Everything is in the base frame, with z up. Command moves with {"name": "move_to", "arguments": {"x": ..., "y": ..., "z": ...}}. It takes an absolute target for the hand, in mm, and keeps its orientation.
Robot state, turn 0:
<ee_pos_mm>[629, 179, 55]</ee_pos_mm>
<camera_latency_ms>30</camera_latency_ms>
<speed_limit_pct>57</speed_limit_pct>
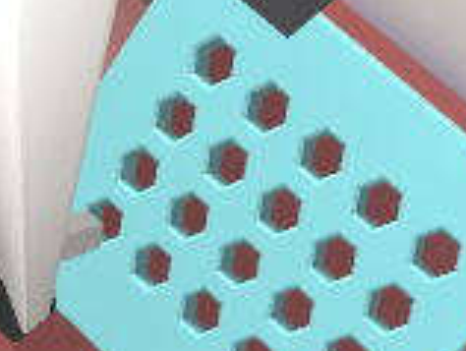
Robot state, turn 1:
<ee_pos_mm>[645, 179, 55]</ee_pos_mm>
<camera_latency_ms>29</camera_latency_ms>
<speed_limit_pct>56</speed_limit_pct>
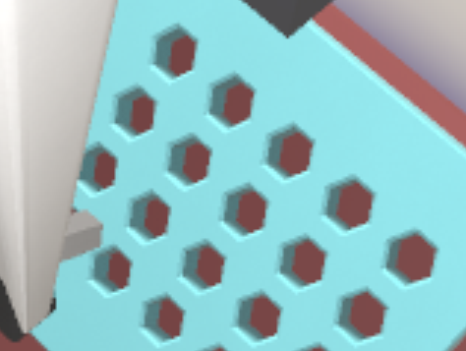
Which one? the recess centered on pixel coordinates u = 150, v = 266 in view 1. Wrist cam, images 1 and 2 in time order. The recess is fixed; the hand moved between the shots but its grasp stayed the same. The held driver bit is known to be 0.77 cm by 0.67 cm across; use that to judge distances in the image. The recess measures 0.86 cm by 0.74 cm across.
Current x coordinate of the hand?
645 mm
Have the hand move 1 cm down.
{"name": "move_to", "arguments": {"x": 645, "y": 179, "z": 45}}
